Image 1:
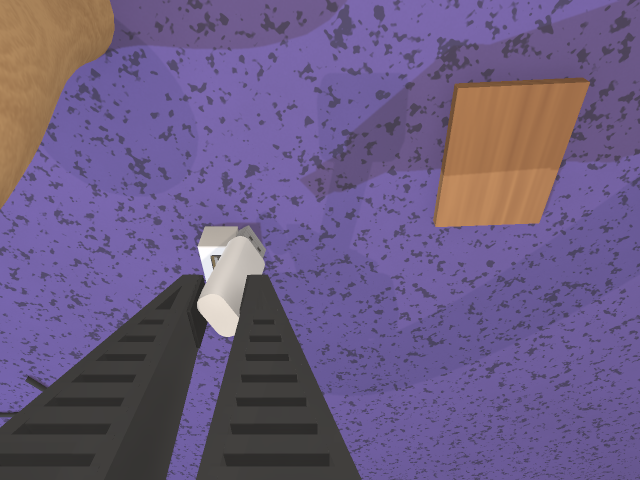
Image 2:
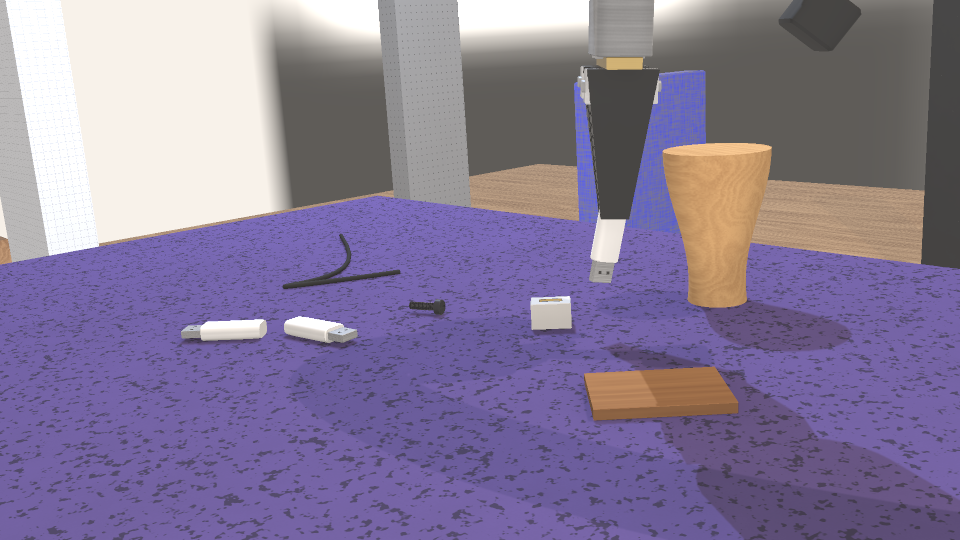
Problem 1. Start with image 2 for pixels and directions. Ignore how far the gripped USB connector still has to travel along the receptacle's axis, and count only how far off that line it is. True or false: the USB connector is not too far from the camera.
True
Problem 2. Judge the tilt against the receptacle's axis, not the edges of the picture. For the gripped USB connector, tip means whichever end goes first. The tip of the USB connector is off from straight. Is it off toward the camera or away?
toward
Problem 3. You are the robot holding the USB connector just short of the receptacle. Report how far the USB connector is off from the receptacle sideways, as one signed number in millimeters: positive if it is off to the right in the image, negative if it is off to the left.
+28 mm
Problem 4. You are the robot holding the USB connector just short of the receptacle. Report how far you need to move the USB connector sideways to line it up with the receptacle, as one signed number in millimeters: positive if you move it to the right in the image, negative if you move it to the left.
-28 mm
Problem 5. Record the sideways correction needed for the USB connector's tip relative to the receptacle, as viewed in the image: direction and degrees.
Right, 13°
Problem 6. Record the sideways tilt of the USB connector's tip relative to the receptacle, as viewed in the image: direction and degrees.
Left, 13°
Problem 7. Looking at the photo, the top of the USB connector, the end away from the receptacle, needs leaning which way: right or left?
left
